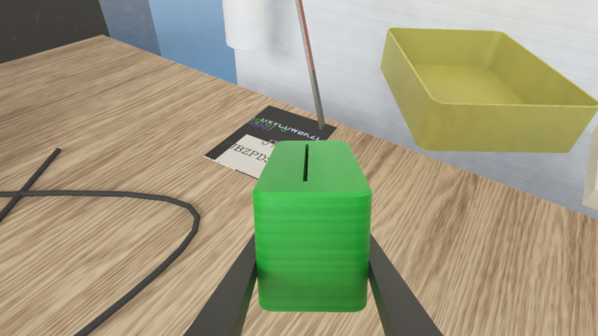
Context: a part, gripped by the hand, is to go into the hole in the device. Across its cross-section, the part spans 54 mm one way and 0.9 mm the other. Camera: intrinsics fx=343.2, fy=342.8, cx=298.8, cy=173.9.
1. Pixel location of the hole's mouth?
(306, 158)
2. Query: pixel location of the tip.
(321, 127)
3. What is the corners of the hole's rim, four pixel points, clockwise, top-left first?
(305, 144), (308, 144), (307, 180), (302, 180)
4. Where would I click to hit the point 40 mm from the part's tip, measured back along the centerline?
(300, 13)
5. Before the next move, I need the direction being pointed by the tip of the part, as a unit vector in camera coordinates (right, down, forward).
[0.19, 0.98, 0.10]
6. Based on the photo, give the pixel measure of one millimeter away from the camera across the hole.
0.7
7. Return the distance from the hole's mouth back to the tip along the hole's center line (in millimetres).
11 mm
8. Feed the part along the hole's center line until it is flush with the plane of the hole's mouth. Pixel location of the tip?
(321, 158)
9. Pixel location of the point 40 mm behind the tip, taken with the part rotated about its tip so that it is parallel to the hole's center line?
(322, 4)
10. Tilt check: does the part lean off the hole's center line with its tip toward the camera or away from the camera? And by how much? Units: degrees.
Toward, 10.4 deg
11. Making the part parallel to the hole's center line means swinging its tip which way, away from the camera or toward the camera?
Away
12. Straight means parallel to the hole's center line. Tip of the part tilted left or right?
Right
